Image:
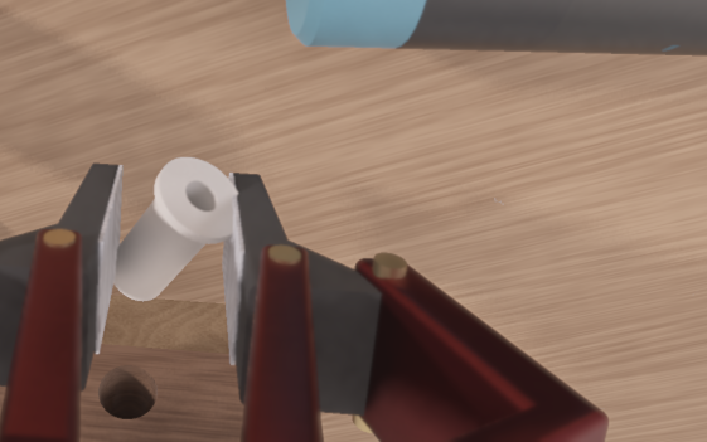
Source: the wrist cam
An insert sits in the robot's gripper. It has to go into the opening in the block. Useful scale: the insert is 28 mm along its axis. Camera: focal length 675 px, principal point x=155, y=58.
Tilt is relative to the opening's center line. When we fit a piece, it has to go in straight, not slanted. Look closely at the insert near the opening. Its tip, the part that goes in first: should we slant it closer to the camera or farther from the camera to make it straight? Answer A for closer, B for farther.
A

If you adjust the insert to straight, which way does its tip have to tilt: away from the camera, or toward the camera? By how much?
Toward the camera, 13 degrees

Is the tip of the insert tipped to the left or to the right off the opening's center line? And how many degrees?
23 degrees left

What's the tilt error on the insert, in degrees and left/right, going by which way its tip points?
23° left

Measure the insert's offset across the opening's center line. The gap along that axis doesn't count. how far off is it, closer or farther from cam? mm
farther, 3.6 mm

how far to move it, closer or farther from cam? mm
closer, 3.6 mm
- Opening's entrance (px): x=127, y=391
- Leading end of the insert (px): x=137, y=272
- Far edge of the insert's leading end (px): x=139, y=246
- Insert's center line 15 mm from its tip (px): x=169, y=233
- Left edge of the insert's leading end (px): x=108, y=265
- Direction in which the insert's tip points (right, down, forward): [-0.42, 0.67, 0.60]
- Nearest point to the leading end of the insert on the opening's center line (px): x=130, y=285
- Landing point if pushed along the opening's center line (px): x=134, y=376
